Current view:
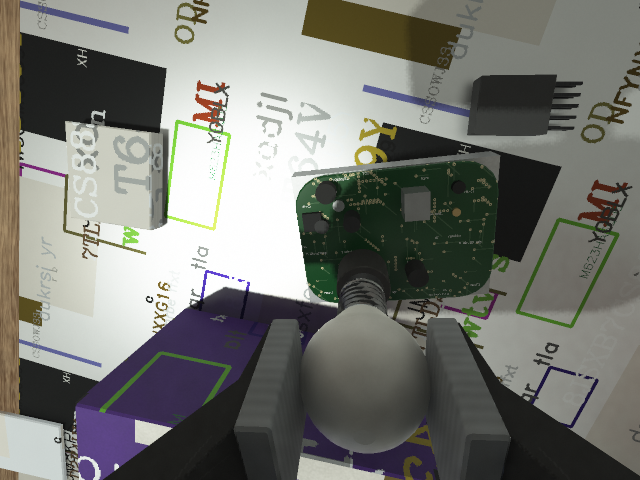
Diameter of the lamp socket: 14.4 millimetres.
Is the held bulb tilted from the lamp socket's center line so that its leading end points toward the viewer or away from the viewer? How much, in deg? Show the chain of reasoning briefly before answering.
If it were straight, the held bulb would be seen about 32° from end-on
It's seen about 34° from end-on
Its tail end leans 34 - 32 = 2° away from the viewer, so its leading end points toward the viewer
Final answer: toward, 2°
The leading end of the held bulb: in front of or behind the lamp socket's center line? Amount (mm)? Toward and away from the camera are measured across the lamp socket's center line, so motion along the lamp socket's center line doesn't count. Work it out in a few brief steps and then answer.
Leading end at [362, 296], lamp socket at [363, 290]
Gap along the axis ≈ 18.6 mm
Pushed straight in, it lands at [360, 268]
Its miss has a component of 22.4 px toward the viewer
Scale that way ≈ 2.45 px/mm
Offset = 22.4 / 2.45 = 9.1 mm
Final answer: in front, 9.1 mm
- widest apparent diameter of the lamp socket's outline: 40 px
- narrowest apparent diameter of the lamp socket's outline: 34 px
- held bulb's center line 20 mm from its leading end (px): [362, 342]
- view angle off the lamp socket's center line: 31°
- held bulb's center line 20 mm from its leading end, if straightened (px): [363, 341]
